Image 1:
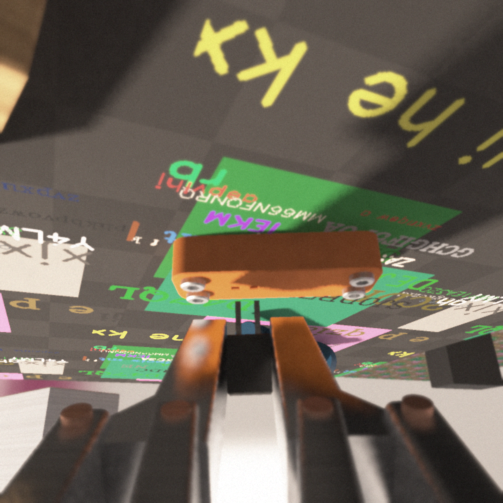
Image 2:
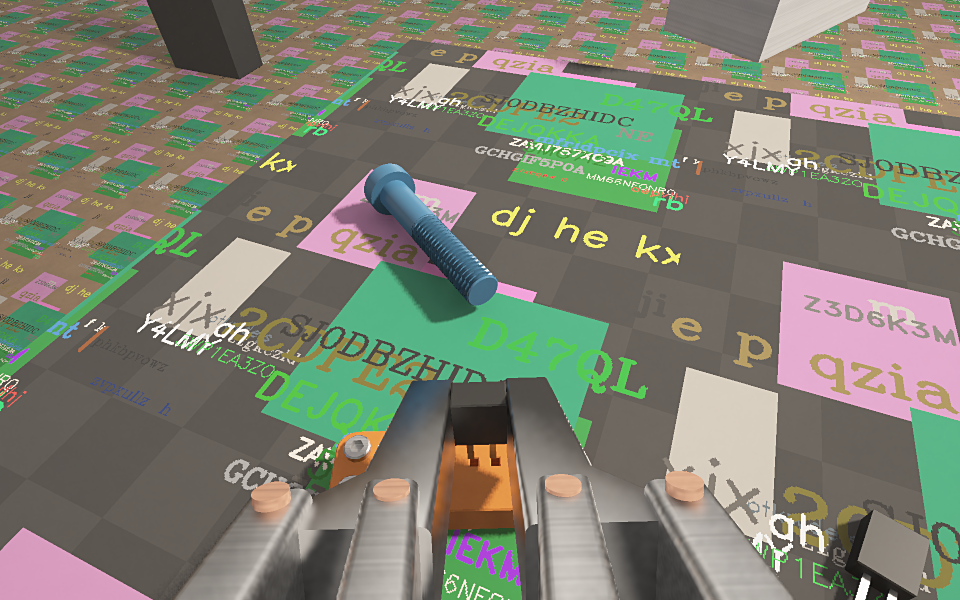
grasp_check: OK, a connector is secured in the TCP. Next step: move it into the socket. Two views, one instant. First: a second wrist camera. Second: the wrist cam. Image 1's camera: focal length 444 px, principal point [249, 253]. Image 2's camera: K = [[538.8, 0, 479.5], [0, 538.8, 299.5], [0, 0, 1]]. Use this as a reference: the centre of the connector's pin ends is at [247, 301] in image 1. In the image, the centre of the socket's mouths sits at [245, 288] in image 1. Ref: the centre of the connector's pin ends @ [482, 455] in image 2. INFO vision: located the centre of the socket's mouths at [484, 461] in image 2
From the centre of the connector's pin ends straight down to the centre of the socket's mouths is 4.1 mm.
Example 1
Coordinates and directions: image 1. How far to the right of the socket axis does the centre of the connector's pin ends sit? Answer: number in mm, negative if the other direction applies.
0.5
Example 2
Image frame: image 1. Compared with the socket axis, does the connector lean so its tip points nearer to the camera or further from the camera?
nearer
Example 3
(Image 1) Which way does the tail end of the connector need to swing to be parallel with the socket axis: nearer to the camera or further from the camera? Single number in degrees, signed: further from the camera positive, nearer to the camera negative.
-3
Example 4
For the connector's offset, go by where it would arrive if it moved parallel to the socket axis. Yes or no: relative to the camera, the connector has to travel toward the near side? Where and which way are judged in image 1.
No
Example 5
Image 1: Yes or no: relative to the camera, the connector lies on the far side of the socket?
No
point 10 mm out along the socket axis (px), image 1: [245, 323]
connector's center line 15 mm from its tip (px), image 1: [249, 357]
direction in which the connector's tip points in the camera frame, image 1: [-0.03, -0.93, 0.37]
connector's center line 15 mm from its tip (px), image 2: [479, 418]
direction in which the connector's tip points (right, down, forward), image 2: [0.03, 0.72, 0.69]
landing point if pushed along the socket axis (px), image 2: [482, 464]
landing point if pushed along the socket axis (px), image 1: [246, 287]
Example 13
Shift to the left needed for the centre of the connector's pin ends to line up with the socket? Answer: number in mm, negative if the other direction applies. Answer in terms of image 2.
-0.5
